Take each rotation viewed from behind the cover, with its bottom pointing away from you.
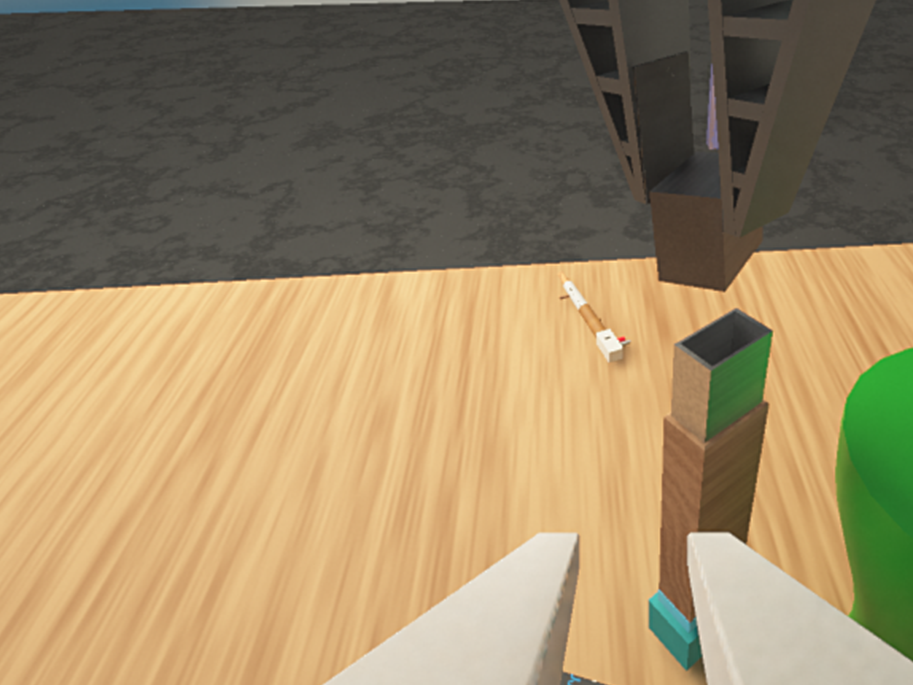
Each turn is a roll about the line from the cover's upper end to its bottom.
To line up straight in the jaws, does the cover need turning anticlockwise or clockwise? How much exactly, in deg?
23 deg clockwise
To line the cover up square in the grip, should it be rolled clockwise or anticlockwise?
clockwise
